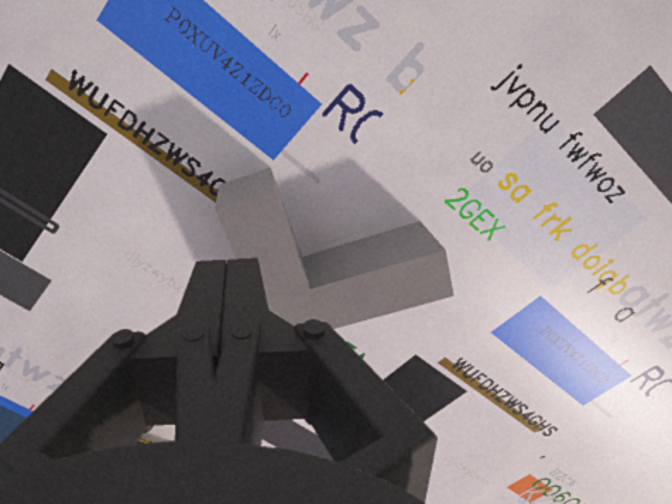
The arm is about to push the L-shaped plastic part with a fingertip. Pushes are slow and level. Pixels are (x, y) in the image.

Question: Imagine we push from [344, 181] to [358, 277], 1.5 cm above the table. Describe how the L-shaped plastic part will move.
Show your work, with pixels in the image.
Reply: In the image, it goes mostly down.
The center of mass is at [317, 265].
The push's line passes right of the center of mass.
Pushing down, right of the center of mass, turns it clockwise.
Answer: It slides, and turns clockwise by about 20° (seen from above).
